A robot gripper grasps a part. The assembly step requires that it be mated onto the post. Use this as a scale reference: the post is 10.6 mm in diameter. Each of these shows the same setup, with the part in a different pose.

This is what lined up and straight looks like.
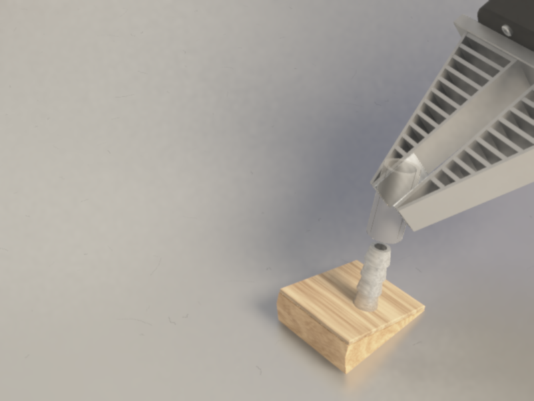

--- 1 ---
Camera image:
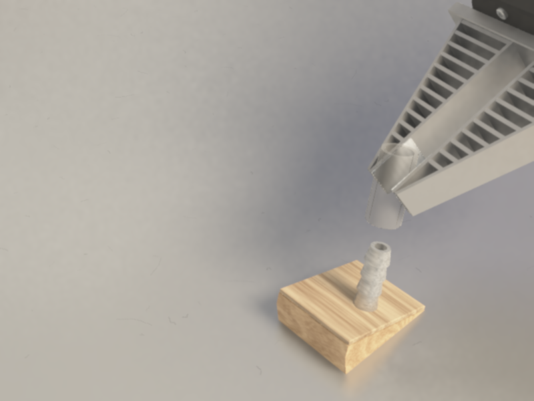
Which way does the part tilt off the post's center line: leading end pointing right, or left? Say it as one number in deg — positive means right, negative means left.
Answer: +1
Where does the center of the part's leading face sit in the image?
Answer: (382, 220)
